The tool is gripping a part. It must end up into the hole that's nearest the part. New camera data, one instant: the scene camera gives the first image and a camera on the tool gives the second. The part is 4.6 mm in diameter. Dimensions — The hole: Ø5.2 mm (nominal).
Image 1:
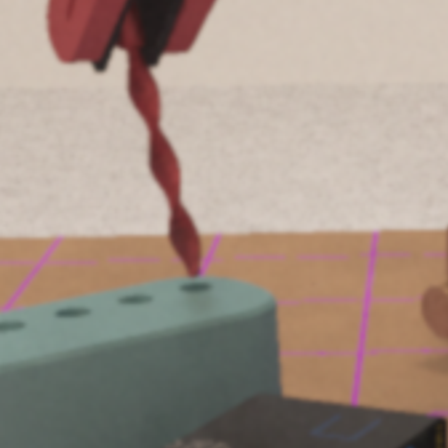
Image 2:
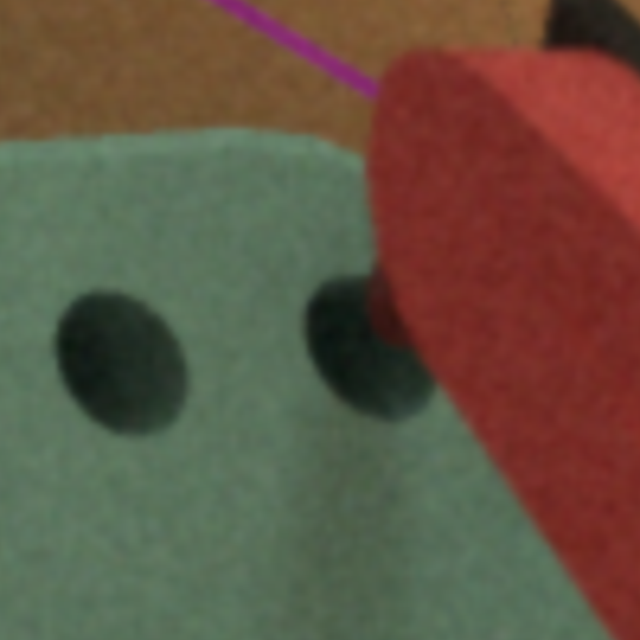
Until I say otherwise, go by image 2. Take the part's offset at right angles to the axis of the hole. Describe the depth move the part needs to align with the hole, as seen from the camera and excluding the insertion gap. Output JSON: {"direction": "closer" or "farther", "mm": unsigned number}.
{"direction": "closer", "mm": 1}

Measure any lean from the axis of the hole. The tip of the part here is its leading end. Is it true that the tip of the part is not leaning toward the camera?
Yes

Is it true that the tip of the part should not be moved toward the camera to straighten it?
No

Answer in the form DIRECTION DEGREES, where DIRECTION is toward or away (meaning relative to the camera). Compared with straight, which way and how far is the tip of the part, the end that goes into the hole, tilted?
away 12

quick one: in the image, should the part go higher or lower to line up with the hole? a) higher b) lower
b

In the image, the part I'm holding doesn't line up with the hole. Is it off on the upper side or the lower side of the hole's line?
upper
